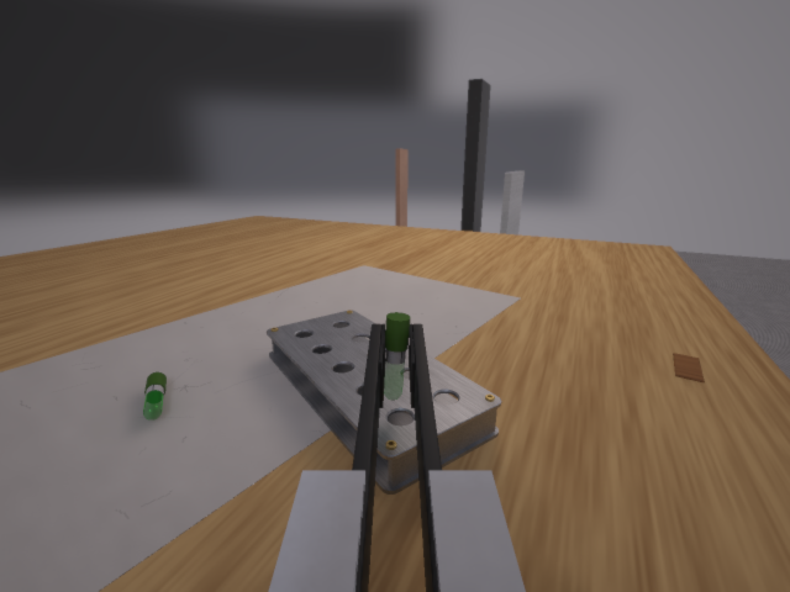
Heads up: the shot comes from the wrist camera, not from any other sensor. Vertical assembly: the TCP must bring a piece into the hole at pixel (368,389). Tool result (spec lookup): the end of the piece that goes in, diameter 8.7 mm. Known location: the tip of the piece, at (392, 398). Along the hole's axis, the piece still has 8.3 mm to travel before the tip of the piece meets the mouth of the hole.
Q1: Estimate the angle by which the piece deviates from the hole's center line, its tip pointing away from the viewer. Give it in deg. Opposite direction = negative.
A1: -1
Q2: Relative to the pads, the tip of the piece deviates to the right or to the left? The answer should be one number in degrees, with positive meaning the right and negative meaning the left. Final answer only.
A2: -4
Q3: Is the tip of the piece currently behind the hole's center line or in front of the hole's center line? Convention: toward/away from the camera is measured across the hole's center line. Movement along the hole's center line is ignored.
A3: In front
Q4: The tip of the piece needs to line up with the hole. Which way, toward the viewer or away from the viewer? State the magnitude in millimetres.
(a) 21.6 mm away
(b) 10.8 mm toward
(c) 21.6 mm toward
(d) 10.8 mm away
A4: a
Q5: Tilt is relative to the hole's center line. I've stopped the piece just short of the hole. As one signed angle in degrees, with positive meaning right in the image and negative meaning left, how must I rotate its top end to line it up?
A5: -4°
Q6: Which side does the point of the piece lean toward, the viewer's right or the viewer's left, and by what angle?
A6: The viewer's left, 4°
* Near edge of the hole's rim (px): (368, 395)
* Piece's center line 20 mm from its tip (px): (395, 359)
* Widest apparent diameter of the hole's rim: 23 px
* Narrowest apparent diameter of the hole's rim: 13 px
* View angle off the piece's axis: 58°
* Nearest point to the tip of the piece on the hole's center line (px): (368, 374)
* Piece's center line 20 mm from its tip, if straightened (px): (392, 359)
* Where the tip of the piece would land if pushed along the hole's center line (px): (392, 413)
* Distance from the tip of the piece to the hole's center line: 24.5 mm
